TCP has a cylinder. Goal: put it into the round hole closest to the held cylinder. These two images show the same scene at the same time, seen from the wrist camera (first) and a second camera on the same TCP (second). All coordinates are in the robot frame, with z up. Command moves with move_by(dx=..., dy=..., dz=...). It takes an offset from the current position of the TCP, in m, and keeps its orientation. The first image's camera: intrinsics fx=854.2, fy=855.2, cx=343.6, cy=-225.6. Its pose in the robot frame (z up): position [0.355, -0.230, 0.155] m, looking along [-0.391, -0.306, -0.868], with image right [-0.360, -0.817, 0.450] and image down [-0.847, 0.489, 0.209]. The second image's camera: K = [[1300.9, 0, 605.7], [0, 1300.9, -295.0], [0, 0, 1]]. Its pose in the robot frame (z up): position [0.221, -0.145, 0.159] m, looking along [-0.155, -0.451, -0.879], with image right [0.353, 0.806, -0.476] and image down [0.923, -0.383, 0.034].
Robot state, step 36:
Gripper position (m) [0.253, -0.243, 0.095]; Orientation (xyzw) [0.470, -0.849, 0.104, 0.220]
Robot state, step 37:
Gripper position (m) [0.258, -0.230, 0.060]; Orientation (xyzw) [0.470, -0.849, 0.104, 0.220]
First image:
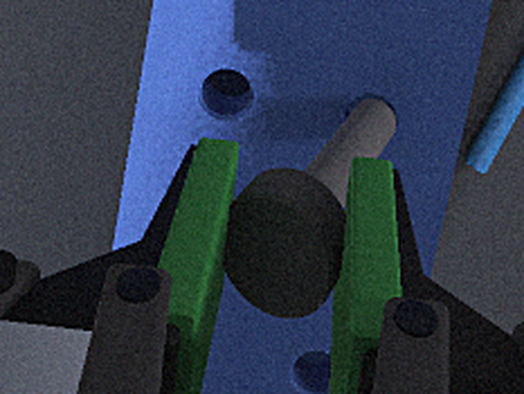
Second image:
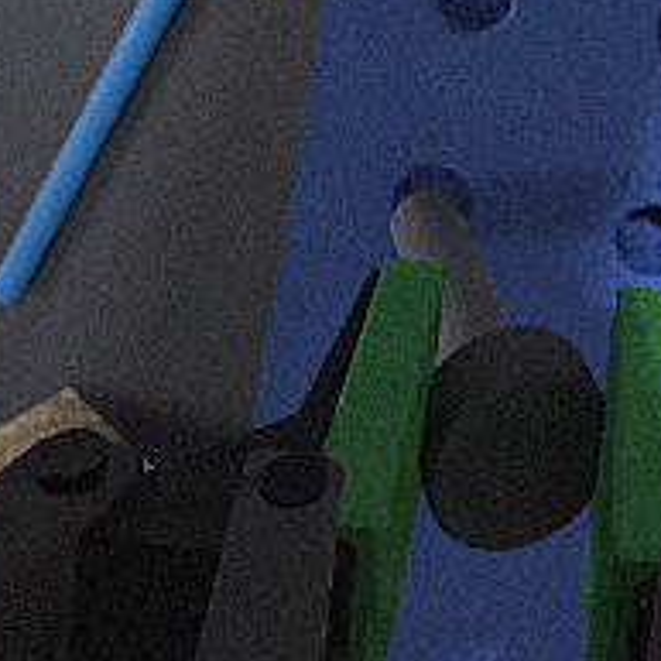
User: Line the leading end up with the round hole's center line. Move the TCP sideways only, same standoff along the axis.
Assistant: move_by(dx=-0.001, dy=0.001, dz=0.000)
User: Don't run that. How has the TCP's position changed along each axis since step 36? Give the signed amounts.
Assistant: [0.005, 0.013, -0.035]
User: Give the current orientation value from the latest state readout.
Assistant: [0.470, -0.849, 0.104, 0.220]
